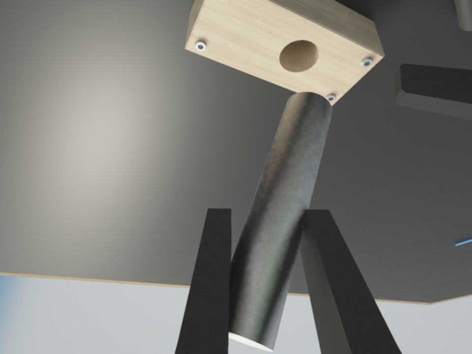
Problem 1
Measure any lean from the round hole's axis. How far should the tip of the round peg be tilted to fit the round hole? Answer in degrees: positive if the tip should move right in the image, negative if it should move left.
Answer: -17.4°
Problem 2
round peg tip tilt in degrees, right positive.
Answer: 17.4
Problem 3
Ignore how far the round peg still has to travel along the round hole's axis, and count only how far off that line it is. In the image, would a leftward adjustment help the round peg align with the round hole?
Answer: Yes
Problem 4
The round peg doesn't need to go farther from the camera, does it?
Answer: Yes, it does.
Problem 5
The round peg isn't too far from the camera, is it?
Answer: No, it isn't.
